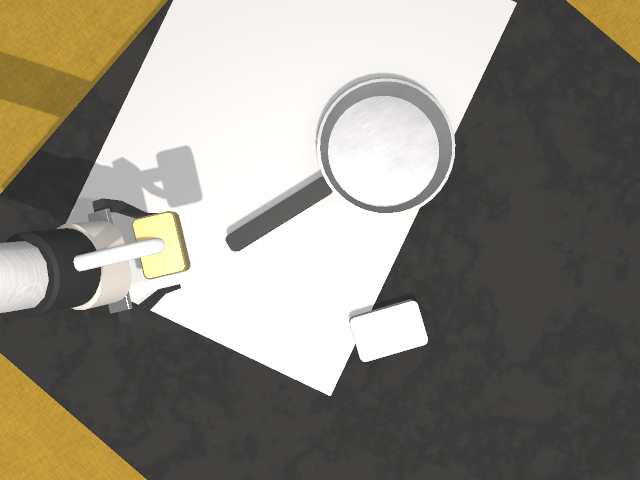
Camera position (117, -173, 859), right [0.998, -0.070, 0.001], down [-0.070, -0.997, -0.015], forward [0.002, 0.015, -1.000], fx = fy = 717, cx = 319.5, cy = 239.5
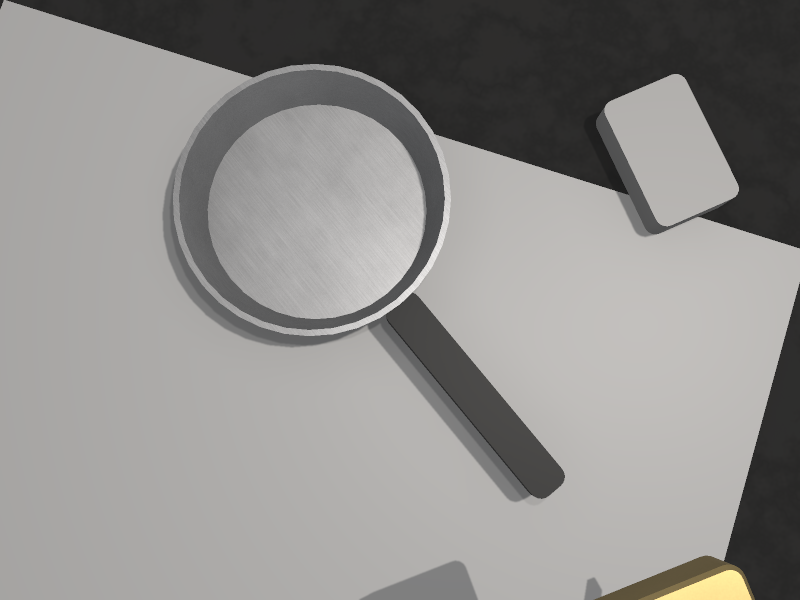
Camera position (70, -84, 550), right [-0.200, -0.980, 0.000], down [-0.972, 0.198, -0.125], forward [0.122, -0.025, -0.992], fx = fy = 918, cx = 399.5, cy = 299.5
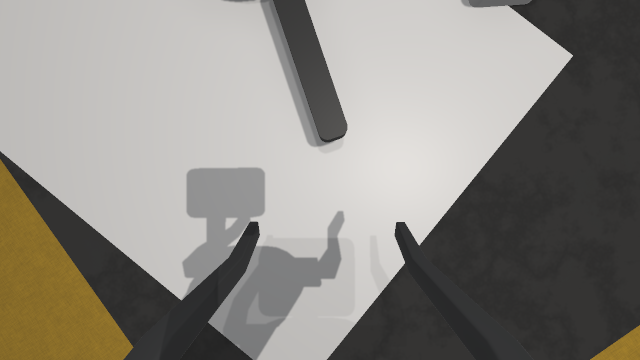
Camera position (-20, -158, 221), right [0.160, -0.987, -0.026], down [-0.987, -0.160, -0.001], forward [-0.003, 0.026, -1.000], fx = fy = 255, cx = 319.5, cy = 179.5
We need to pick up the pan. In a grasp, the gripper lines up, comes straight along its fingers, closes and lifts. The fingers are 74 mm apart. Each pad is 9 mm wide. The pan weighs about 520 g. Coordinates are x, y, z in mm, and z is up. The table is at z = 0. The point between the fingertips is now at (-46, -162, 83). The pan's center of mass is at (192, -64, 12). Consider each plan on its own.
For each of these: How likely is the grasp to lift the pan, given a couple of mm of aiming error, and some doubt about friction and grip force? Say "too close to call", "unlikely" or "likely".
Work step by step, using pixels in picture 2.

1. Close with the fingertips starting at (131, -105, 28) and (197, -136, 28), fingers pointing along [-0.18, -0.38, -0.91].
Open fingertips: (414, 304) and (444, 182)
Their height above the table: 28 mm
Way in: a finger hits the pan at (397, 300).
Answer: unlikely

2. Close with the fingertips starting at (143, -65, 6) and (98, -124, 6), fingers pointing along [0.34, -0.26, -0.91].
Open fingertips: (345, 301) and (457, 355)
Their height above the table: 6 mm
Way in: a finger hits the pan at (447, 381).
Answer: unlikely
